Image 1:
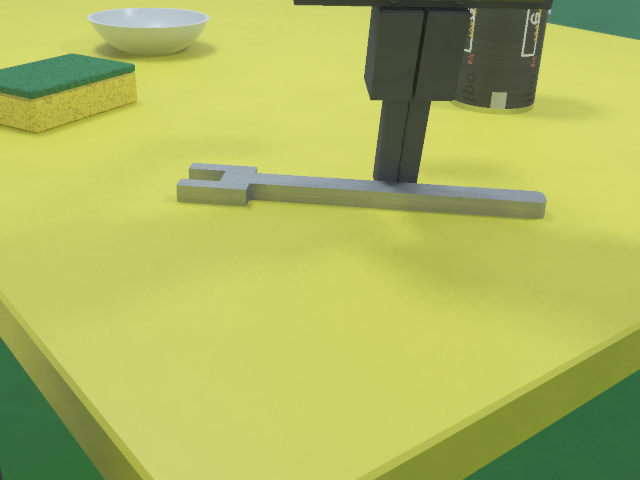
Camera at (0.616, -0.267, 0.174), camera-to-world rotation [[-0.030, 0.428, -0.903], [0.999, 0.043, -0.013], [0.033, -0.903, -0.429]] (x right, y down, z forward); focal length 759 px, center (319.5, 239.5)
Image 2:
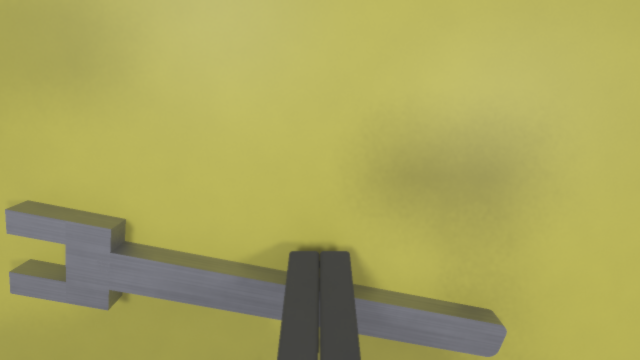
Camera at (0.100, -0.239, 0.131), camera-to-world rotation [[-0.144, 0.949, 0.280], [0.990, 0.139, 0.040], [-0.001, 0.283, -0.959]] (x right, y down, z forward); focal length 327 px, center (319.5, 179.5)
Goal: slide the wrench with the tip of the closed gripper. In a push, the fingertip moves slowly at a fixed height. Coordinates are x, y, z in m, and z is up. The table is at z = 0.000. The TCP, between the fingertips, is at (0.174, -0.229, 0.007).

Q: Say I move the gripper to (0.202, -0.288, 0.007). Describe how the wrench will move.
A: It slides along with almost no turn.

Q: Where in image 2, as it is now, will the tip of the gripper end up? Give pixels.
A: (177, 302)

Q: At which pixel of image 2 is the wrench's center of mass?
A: (245, 288)
